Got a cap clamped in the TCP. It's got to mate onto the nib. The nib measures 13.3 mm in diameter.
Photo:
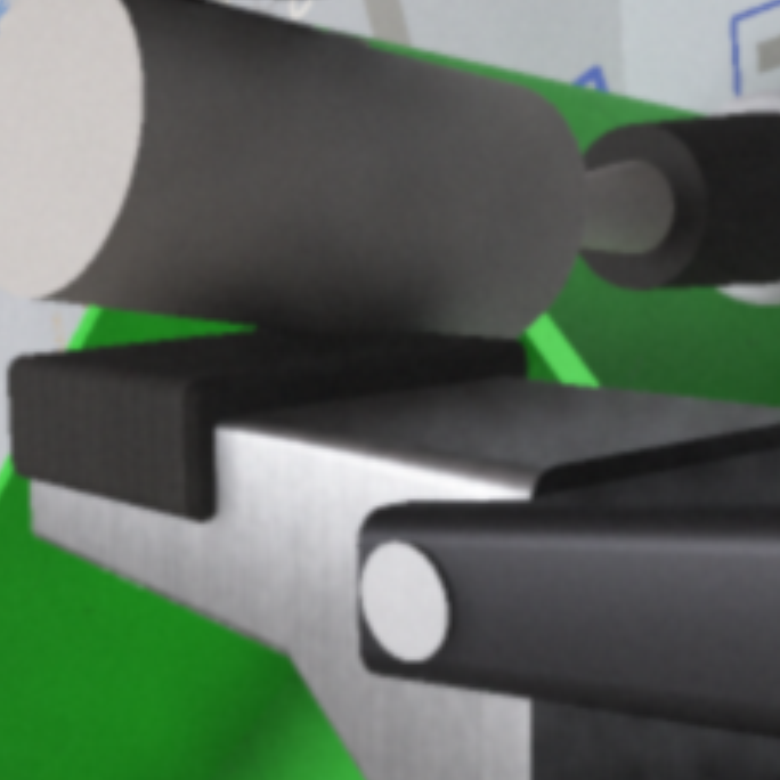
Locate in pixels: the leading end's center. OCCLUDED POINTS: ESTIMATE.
(478, 218)
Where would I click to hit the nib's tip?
(540, 214)
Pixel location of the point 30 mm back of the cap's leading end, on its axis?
(73, 141)
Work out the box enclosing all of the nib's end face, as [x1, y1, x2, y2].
[517, 185, 563, 243]
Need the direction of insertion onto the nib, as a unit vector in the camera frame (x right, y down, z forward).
[0.85, -0.10, 0.51]
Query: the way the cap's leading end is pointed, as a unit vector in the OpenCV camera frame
[0.85, 0.09, 0.53]
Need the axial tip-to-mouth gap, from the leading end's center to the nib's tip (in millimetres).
13 mm
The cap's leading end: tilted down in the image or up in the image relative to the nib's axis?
down
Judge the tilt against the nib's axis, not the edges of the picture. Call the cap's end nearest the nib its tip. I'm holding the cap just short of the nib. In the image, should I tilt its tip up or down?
Up
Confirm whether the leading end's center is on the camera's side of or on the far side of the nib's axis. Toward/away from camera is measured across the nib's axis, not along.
camera's side
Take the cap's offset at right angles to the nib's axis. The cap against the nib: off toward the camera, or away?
toward the camera
